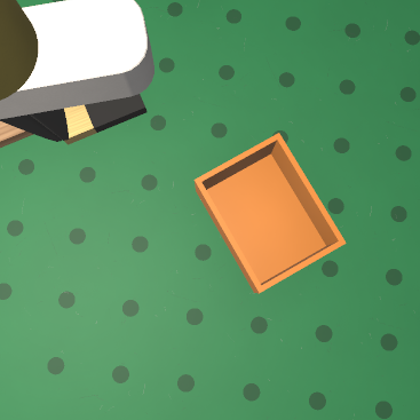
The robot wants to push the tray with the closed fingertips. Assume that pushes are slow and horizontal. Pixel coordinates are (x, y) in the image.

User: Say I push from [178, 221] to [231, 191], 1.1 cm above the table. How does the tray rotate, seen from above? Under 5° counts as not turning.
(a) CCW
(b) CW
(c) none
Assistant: b

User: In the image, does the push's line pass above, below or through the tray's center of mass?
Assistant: Above it

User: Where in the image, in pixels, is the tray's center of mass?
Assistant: [265, 216]

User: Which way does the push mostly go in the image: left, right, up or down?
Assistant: right
